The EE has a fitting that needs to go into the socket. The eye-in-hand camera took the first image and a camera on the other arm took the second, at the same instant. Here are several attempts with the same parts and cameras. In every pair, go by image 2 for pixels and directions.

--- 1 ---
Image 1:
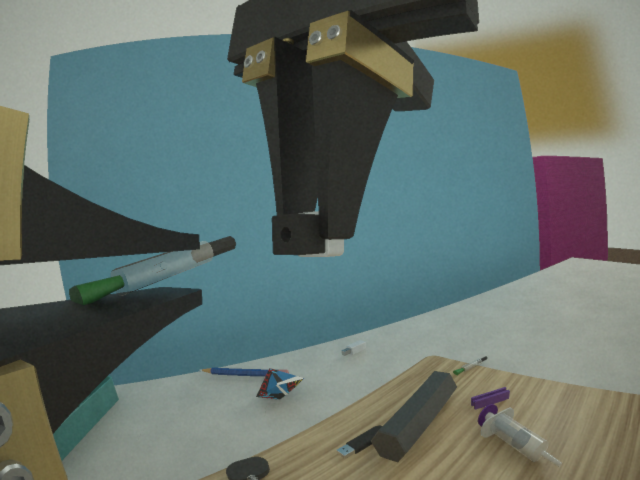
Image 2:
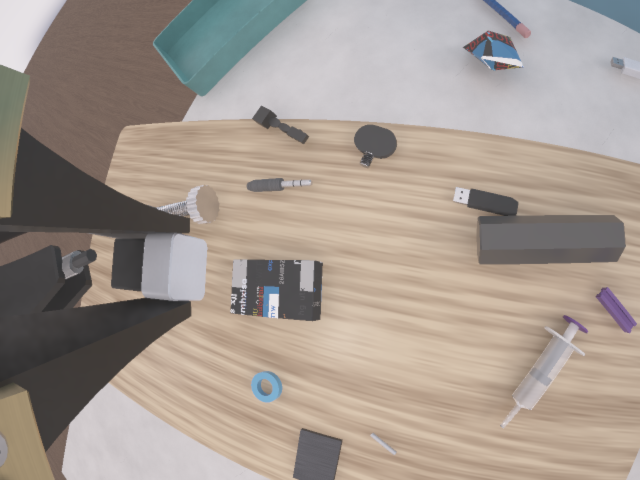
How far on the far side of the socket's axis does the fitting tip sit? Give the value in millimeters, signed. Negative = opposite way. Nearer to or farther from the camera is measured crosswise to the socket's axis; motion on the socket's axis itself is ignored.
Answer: 2
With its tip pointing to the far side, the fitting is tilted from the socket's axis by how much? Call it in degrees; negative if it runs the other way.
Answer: -11
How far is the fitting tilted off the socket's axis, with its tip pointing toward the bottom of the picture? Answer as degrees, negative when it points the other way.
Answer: -12
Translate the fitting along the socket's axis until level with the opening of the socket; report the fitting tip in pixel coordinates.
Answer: (134, 257)
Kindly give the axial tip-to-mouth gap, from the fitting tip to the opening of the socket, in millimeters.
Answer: 22 mm

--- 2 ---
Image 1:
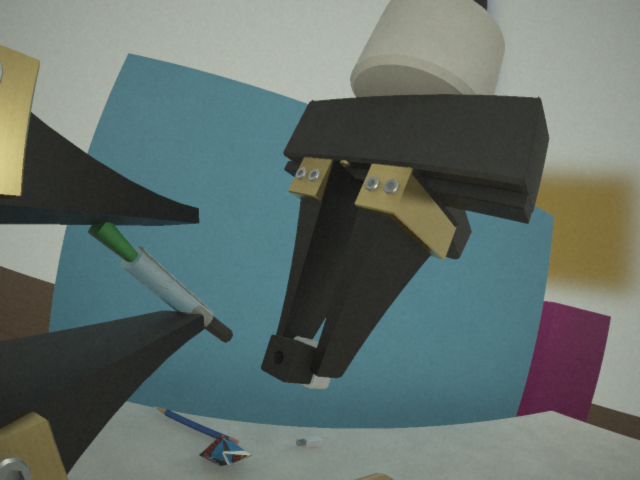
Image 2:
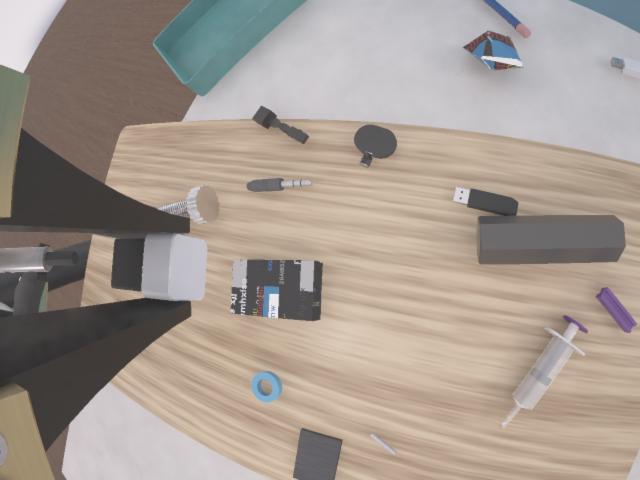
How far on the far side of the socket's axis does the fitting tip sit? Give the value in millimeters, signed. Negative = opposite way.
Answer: -4
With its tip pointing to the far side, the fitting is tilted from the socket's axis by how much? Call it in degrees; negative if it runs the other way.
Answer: 19
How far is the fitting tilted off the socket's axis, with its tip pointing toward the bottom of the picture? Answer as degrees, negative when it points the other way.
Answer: -4
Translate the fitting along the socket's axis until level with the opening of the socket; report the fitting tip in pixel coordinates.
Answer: (121, 260)
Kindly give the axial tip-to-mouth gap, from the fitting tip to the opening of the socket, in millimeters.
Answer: 25 mm

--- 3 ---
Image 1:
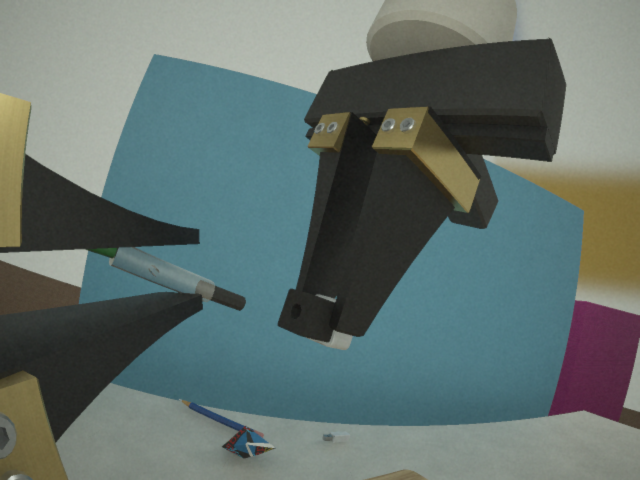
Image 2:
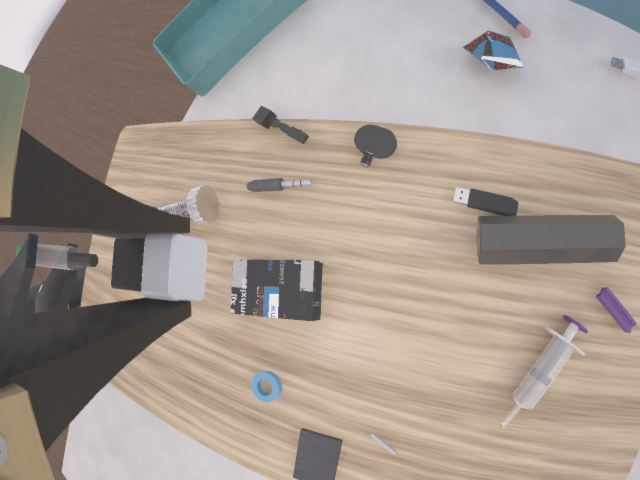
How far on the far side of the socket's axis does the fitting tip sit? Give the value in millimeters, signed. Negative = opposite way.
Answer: 3
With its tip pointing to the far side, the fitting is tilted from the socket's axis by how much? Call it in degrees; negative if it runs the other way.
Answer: 2
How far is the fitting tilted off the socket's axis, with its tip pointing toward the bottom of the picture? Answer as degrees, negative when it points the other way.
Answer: 1
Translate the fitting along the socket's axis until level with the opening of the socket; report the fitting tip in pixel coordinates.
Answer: (135, 262)
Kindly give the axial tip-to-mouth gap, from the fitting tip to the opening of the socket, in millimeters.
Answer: 22 mm
